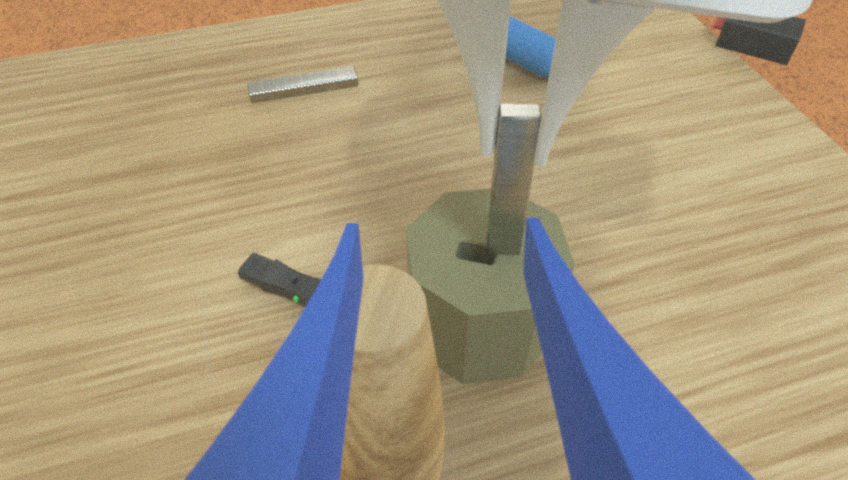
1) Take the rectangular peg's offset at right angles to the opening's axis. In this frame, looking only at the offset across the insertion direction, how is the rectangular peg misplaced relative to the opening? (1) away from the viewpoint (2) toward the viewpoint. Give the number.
1
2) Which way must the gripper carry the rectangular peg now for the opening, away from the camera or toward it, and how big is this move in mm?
Toward the camera, 4 mm.
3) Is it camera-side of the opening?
No.
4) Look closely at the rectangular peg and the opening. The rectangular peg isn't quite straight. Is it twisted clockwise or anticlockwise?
anticlockwise
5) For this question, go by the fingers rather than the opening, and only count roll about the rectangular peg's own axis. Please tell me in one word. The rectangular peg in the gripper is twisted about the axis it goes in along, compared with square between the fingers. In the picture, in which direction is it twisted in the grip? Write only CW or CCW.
CCW
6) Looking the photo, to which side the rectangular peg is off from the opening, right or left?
Right
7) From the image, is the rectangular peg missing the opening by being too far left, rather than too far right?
No
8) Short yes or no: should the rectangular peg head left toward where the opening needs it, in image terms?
Yes
